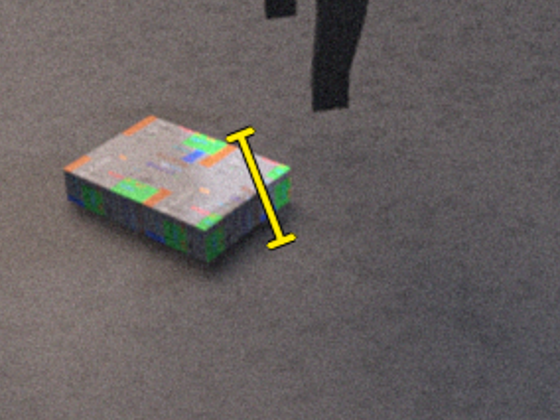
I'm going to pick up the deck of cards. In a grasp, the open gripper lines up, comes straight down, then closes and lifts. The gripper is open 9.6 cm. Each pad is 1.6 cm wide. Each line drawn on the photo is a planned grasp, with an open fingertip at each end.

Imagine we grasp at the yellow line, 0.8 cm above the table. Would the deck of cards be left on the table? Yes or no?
Yes
